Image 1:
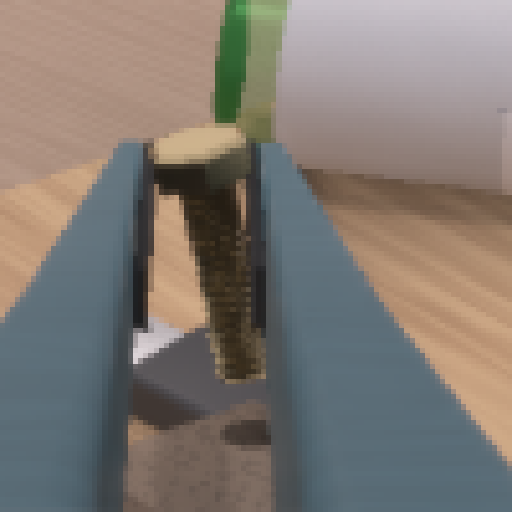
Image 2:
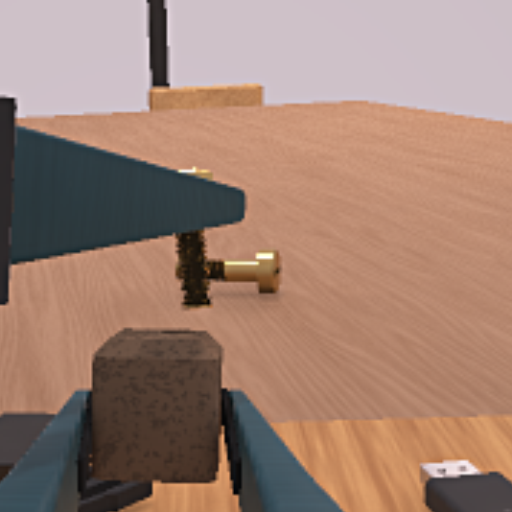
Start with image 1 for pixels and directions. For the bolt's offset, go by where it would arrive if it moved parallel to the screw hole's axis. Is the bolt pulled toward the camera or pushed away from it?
pushed

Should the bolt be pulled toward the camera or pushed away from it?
pulled

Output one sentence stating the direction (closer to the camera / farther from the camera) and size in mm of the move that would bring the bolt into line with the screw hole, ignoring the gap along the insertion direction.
Move it 4.7 mm closer to the camera.

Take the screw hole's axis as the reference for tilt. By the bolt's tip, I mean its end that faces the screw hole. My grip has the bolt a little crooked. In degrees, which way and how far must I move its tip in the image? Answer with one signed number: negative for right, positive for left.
9°

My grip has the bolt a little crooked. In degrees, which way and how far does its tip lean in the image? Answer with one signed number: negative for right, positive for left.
-9°

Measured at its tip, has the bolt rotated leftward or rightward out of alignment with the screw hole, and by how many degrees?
Rightward, 9°
